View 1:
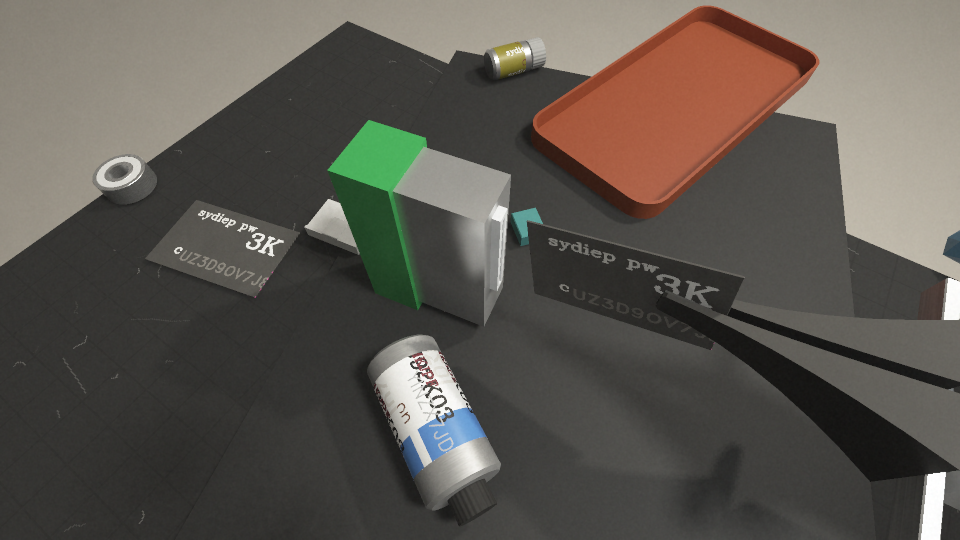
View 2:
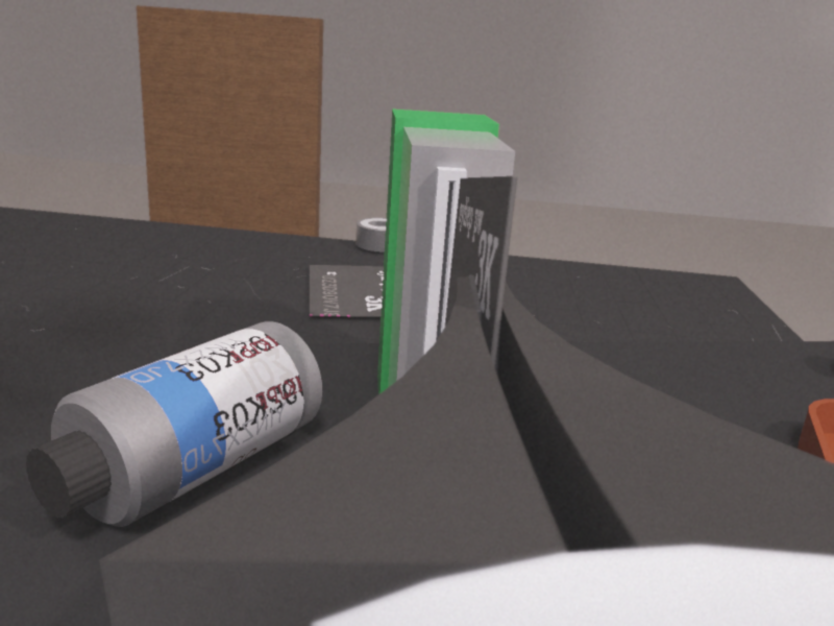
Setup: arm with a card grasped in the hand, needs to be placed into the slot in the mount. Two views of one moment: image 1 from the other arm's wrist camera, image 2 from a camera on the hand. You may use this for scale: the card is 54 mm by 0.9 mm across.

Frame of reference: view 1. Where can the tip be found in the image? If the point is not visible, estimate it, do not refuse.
[531, 260]
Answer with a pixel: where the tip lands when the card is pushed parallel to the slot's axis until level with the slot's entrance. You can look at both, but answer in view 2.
[445, 262]
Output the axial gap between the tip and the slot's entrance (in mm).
14.9 mm
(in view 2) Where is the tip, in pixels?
[451, 277]
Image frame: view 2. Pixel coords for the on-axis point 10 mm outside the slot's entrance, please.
[447, 285]
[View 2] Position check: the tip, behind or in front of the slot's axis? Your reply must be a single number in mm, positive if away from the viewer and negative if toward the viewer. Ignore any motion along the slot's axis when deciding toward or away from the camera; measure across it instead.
-3.4
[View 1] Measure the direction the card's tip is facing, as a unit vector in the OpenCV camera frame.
[-0.88, -0.28, 0.39]
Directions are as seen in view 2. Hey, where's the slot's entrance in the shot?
[443, 274]
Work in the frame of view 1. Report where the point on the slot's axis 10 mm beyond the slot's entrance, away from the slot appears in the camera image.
[520, 261]
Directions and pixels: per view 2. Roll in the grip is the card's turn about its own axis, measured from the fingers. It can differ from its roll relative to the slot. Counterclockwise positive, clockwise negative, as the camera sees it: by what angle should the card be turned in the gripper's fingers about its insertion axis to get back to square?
5°
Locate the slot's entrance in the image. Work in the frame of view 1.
[501, 254]
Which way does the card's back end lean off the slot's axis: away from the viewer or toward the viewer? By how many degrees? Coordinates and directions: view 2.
Toward, 11°
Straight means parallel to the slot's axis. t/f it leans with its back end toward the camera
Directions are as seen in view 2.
true
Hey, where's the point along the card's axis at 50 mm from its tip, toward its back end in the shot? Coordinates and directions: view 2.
[470, 310]
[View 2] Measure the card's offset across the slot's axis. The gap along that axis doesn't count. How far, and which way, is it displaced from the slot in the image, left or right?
1.6 mm right
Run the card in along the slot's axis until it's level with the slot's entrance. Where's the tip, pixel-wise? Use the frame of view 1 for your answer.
[502, 249]
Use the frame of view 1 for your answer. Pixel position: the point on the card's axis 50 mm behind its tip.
[636, 291]
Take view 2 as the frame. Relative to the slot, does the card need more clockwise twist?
No.
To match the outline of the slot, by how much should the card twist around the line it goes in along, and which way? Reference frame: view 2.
Anticlockwise, 2°.
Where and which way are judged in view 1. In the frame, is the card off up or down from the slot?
up
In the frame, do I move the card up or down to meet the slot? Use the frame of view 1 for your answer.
down
